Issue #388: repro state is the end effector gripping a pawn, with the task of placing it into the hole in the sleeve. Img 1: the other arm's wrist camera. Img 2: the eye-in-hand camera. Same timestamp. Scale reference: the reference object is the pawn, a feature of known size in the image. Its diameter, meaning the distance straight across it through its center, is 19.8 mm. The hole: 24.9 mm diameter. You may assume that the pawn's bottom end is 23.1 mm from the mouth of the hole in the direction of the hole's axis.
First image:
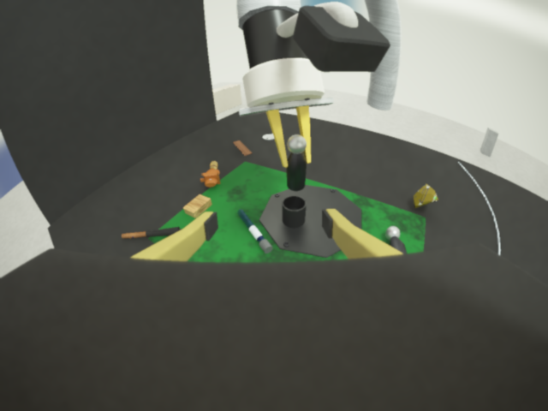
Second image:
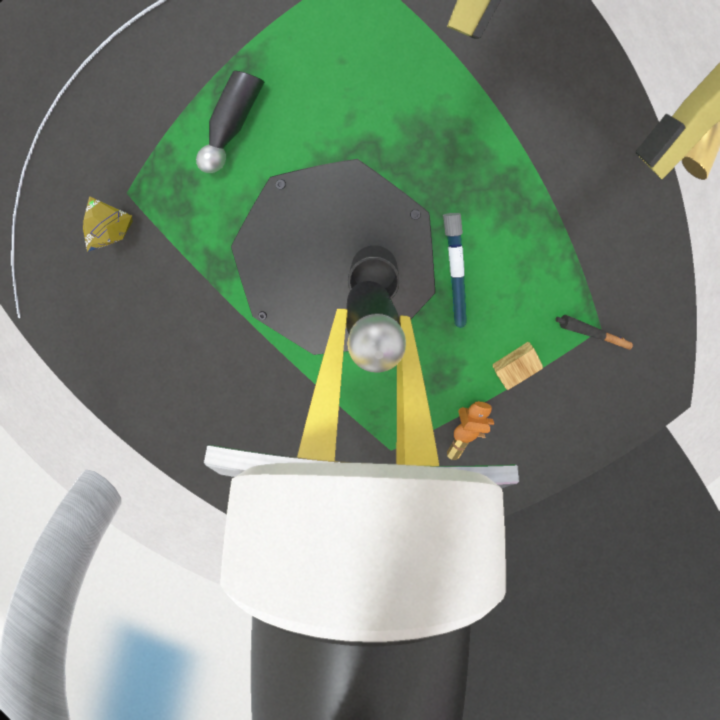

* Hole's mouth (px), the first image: (294, 202)
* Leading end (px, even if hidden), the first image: (295, 184)
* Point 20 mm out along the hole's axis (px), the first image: (294, 188)
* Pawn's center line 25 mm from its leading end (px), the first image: (296, 167)
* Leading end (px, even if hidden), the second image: (368, 301)
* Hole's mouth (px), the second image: (373, 282)
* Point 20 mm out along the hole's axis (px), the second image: (373, 296)
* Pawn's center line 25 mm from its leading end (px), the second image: (371, 317)
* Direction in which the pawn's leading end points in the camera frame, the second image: [-0.04, -0.40, 0.92]
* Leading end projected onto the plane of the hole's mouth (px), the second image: (369, 284)
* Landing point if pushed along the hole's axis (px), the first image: (295, 201)
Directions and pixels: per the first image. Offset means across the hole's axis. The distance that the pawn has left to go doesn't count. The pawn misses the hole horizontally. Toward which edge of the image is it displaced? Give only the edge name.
right
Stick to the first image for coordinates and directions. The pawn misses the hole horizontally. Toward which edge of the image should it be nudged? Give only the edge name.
left
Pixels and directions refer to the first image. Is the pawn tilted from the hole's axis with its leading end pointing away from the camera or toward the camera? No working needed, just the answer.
Away
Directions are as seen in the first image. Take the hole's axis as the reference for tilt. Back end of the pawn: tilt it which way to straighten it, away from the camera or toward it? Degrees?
Away from the camera, 11°
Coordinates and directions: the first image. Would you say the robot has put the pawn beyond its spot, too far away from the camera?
Yes
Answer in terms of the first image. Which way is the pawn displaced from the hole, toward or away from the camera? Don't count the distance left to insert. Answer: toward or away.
away
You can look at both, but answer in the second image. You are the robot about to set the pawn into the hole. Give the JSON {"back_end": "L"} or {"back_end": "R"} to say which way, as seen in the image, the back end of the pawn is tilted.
{"back_end": "R"}
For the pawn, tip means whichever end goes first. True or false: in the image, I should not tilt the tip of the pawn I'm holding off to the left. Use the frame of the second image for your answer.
True
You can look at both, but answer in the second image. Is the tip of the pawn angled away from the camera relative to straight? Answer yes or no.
yes
